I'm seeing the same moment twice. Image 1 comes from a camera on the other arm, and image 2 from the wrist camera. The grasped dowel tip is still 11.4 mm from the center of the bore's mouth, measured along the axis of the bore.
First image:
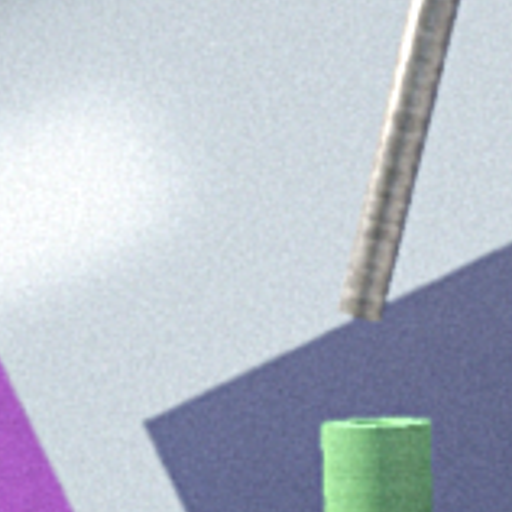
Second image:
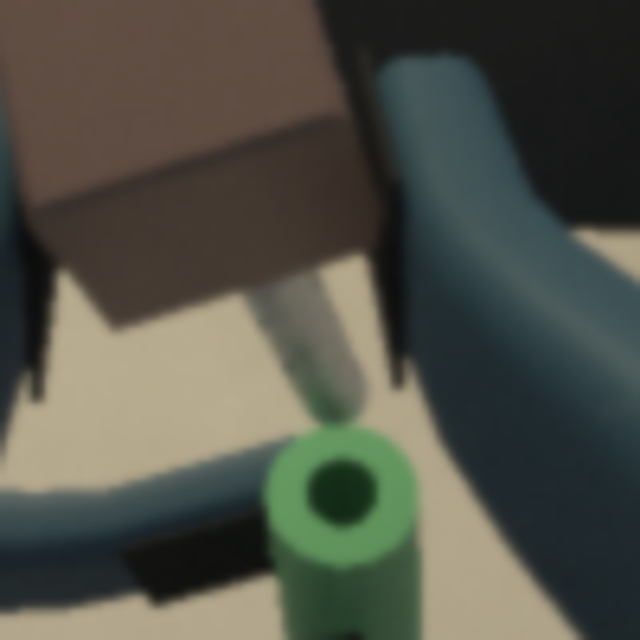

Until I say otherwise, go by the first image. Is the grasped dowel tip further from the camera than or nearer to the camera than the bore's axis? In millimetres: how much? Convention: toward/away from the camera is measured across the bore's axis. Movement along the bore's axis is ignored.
further, 0.2 mm
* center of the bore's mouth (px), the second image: [342, 492]
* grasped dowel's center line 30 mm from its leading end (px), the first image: [429, 22]
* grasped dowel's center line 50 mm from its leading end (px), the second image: [204, 134]
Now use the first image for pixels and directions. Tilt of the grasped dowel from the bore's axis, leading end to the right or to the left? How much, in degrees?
left, 15°
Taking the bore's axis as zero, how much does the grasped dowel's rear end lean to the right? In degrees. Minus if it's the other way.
15
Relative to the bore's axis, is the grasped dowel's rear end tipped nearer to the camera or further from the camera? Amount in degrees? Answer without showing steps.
nearer, 9°
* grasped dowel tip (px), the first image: [359, 315]
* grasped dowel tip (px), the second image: [334, 392]
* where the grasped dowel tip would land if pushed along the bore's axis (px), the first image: [362, 423]
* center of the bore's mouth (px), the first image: [376, 422]
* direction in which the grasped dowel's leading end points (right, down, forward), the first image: [-0.23, 0.95, 0.20]
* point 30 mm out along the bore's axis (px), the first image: [366, 135]
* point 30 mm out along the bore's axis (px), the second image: [324, 254]
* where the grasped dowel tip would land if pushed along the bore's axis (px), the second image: [340, 475]
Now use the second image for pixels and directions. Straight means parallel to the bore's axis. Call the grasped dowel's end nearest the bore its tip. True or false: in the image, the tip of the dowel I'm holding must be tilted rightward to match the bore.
False
